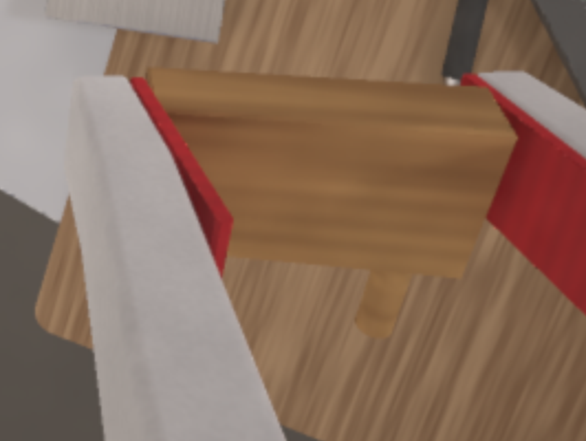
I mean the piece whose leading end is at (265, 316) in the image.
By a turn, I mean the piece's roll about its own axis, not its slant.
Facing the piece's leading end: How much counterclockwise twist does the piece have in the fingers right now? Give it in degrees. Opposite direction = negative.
12

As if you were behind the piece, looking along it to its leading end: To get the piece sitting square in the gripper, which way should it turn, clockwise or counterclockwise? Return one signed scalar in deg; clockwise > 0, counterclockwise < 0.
-12
